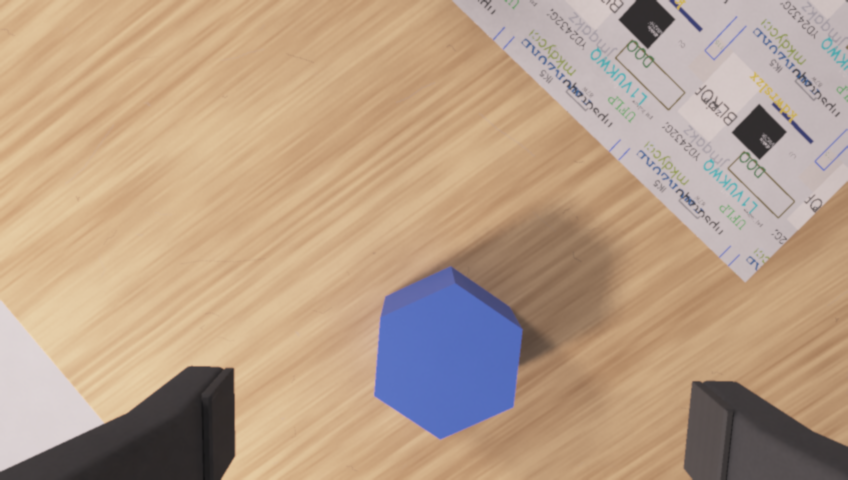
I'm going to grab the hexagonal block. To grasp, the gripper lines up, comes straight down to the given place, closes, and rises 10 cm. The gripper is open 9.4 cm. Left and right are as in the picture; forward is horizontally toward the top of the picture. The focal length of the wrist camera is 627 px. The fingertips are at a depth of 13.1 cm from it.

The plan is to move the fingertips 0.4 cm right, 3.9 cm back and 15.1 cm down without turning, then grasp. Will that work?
Yes

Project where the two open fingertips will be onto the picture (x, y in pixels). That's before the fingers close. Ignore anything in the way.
(345, 354) and (551, 360)

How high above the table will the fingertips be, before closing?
2.4 cm

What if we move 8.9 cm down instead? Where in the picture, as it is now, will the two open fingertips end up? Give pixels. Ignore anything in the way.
(311, 304) and (579, 312)

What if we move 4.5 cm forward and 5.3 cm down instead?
(283, 182) and (618, 192)

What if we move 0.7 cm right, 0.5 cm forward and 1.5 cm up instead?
(250, 420) and (763, 434)
